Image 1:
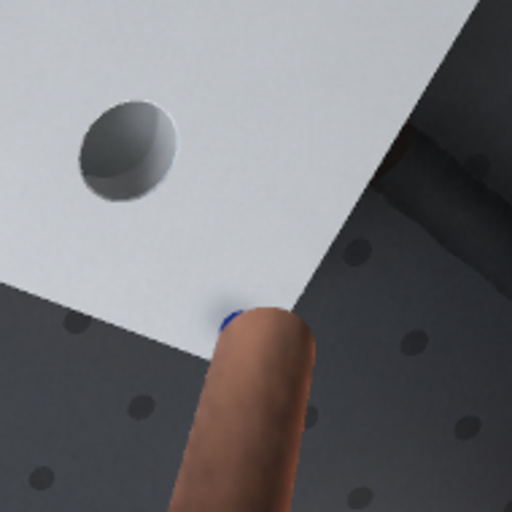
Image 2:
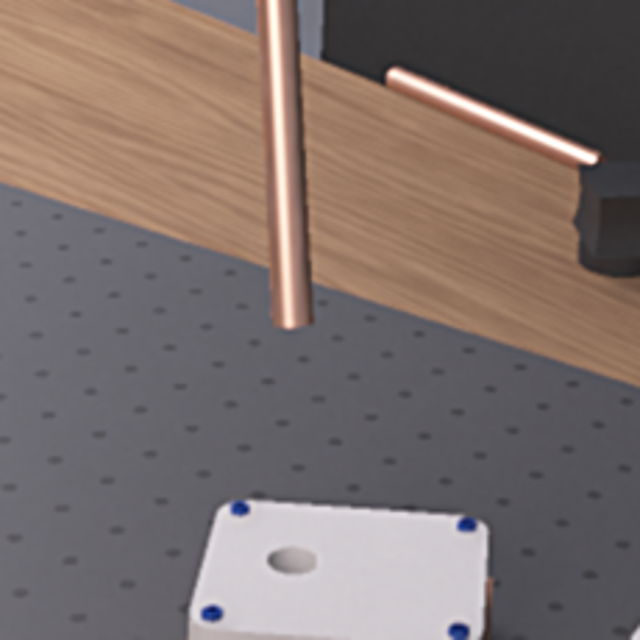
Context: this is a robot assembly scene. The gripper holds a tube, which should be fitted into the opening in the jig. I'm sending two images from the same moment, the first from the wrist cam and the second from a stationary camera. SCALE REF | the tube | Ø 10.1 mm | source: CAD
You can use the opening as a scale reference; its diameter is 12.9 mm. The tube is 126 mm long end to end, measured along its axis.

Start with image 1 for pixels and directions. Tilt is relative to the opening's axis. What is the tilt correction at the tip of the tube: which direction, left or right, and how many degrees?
Left, 21°
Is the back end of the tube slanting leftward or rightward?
It slants leftward.
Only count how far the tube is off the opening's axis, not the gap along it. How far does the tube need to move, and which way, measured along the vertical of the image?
3.1 mm toward the top
